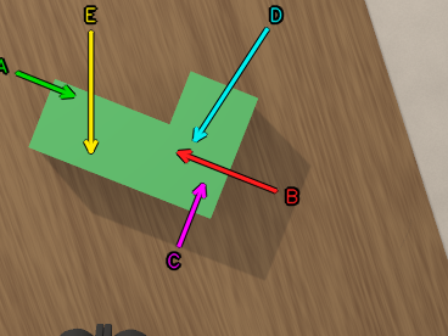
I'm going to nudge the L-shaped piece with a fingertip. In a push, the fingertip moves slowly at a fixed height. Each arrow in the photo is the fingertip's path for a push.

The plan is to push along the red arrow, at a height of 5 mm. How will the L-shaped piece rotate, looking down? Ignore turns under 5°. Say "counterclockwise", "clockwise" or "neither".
neither
